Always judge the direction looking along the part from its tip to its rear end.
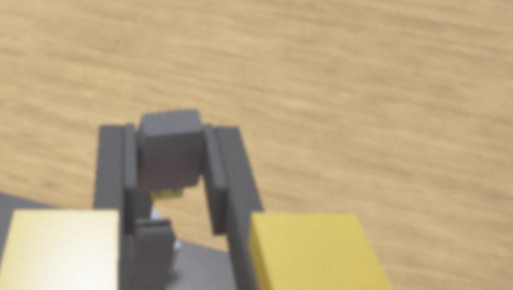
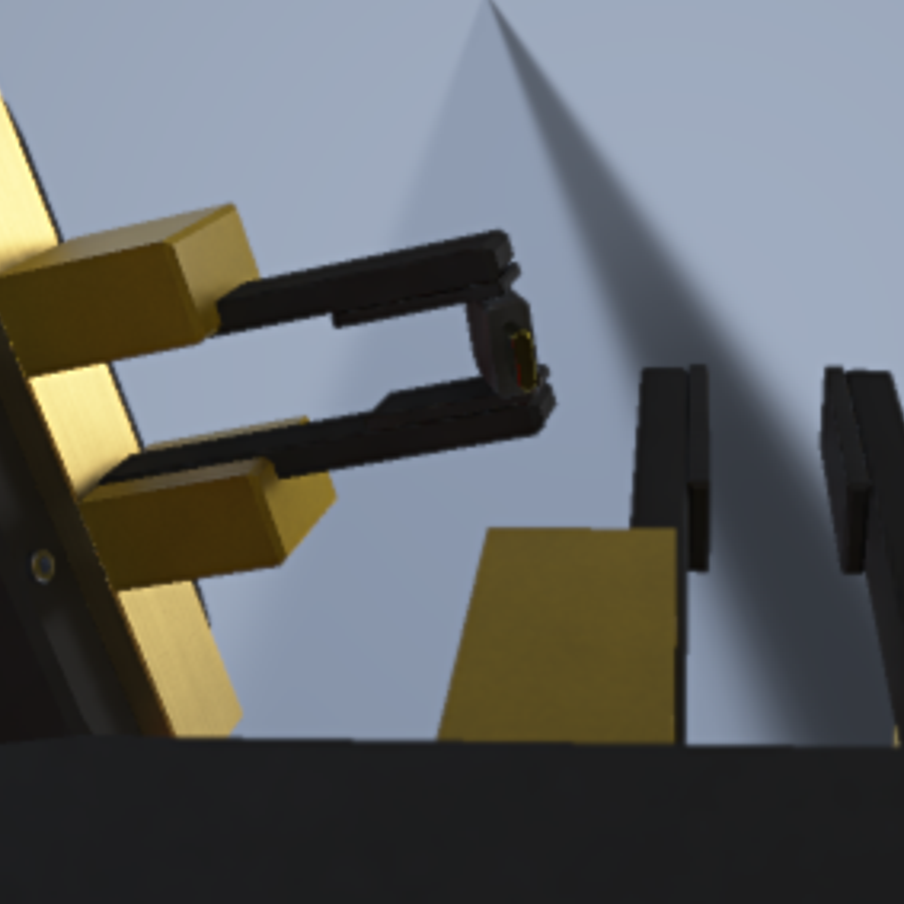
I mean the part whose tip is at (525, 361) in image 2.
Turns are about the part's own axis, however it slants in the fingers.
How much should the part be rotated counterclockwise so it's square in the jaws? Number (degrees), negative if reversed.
+7
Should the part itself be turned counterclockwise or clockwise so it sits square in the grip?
counterclockwise
